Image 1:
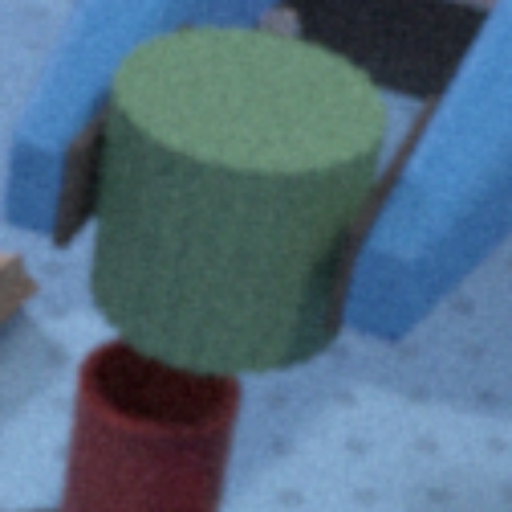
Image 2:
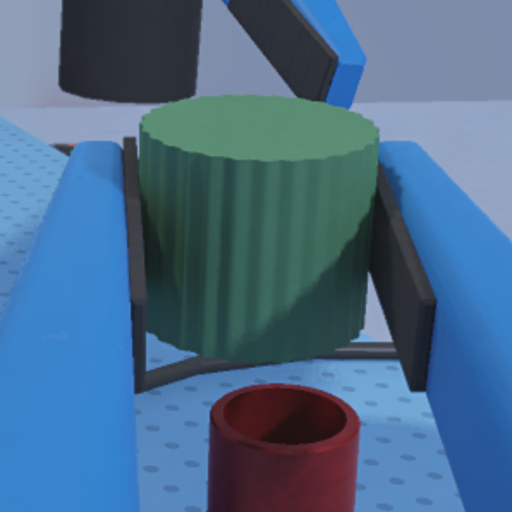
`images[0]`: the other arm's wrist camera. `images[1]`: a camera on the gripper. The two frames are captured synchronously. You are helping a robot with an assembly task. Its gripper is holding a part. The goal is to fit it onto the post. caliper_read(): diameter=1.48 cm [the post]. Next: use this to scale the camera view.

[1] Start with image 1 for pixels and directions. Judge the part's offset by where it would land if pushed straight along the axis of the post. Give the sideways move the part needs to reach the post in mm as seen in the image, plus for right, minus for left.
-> -3.6 mm

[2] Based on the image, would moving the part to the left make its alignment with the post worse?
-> No

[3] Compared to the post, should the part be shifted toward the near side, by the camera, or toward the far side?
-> Toward the far side, 1.3 mm.

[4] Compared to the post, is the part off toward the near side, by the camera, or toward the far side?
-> Toward the near side, 1.3 mm.

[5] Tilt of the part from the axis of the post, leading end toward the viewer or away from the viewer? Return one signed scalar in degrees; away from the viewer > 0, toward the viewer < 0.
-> 0

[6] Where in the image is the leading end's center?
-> (217, 296)

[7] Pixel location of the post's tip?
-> (160, 380)

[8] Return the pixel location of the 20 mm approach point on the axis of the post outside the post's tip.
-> (192, 185)

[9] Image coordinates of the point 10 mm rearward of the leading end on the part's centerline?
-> (234, 194)

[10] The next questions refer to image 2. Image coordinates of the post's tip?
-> (284, 415)

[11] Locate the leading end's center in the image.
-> (249, 314)

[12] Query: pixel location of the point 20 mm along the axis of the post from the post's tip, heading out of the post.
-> (293, 224)

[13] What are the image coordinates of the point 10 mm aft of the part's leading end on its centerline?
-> (254, 216)

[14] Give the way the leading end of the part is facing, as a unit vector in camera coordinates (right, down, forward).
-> [-0.01, 0.94, 0.33]

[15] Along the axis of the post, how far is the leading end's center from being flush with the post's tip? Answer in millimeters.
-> 10.6 mm

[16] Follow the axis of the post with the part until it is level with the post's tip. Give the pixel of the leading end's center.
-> (245, 412)

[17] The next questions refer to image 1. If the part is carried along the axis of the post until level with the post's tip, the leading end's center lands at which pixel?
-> (199, 396)
